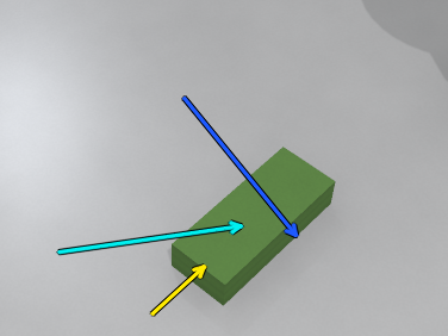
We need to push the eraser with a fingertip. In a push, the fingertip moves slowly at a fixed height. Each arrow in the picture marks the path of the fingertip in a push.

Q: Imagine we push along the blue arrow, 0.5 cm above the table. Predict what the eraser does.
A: It slides, and turns clockwise by about 60° (seen from above).
